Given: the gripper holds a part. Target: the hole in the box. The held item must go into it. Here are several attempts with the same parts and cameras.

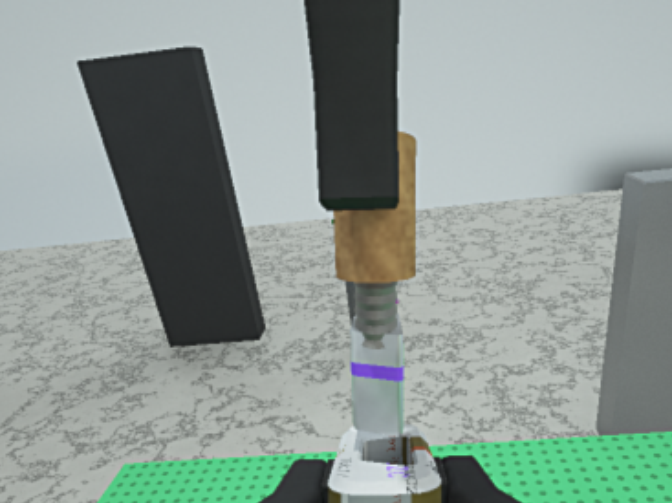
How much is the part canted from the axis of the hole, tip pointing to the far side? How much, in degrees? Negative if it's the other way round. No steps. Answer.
8.8
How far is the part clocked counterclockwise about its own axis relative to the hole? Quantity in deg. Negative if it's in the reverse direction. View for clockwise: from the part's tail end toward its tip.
0.0
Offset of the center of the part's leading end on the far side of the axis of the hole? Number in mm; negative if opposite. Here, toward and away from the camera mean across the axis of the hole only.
-3.6
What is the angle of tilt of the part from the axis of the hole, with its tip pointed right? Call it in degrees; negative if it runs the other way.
-0.7
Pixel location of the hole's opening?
[386, 447]

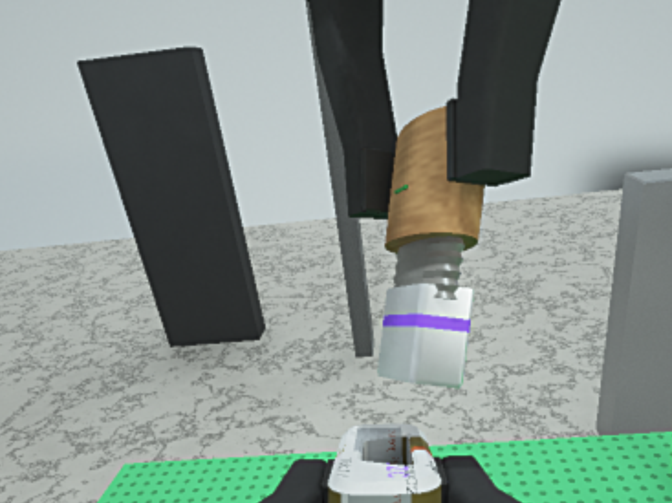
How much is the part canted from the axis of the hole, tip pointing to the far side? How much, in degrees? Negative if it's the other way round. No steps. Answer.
-5.2
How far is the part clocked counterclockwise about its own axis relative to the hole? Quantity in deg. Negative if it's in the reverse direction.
24.0
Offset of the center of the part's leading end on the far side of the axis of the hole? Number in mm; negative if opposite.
0.4
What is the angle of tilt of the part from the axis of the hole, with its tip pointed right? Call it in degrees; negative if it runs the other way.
-8.0
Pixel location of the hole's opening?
[386, 447]

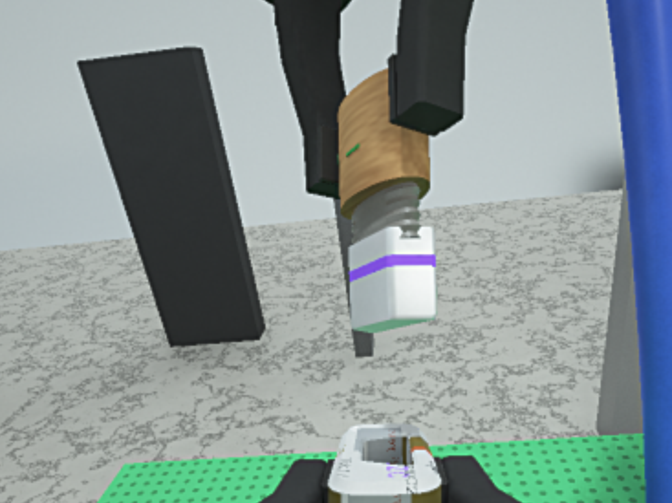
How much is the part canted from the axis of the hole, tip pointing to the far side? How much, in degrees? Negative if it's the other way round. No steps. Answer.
-9.9
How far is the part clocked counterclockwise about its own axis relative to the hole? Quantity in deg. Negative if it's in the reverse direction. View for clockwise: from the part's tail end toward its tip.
33.4
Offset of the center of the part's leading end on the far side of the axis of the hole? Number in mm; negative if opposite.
10.5
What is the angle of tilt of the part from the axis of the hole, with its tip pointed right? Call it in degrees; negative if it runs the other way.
0.3
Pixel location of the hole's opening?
[386, 447]

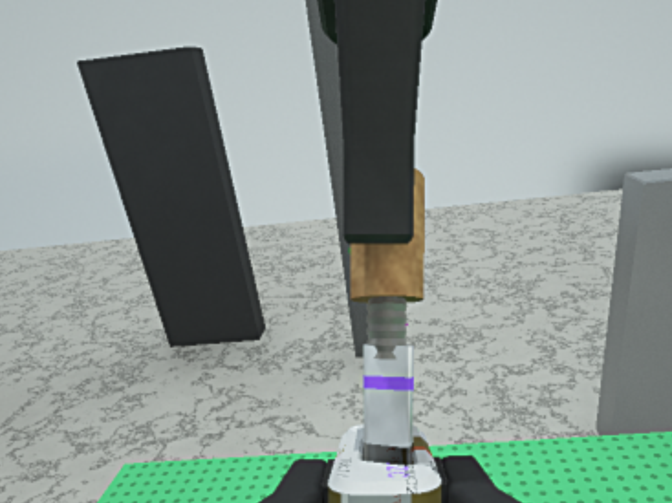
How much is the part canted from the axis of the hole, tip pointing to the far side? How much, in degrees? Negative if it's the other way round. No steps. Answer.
-2.6
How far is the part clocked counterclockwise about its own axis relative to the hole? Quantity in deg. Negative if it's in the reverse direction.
0.8
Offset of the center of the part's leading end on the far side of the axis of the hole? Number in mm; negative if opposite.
-0.5
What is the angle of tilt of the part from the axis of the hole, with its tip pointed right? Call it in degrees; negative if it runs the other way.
-1.7
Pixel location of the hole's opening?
[386, 447]

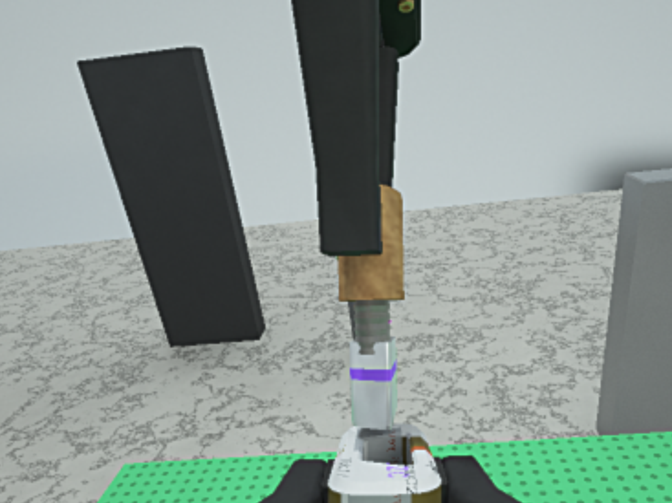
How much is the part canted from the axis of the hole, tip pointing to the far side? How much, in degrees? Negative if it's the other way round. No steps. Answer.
0.0
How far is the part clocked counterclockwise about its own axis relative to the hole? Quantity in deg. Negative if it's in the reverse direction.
-4.4
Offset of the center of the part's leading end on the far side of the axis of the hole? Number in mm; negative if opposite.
19.5
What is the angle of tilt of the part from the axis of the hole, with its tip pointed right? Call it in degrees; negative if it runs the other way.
0.0
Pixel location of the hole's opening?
[386, 447]
